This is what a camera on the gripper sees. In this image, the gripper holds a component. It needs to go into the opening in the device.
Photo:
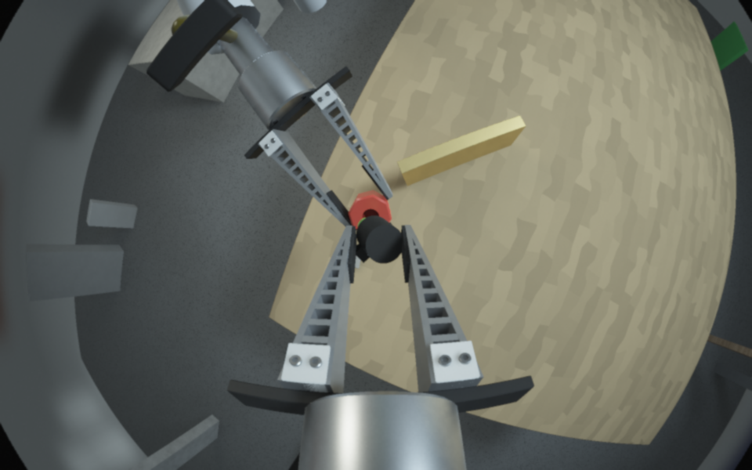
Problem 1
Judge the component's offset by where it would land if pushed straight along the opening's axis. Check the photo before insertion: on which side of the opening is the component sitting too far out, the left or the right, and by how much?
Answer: The left, 3.5 mm

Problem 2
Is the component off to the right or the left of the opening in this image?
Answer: The left

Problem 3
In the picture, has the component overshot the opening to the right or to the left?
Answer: It has overshot to the left.

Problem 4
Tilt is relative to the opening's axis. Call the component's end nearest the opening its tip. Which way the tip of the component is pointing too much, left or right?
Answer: It points too much to the left.
